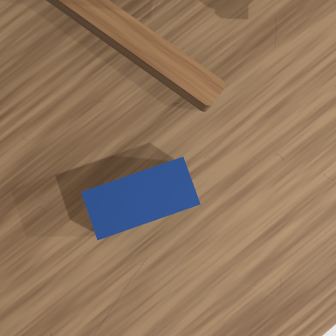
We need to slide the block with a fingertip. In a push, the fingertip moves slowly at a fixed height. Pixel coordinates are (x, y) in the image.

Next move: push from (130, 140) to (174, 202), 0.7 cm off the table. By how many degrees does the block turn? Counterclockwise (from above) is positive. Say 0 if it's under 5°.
-51
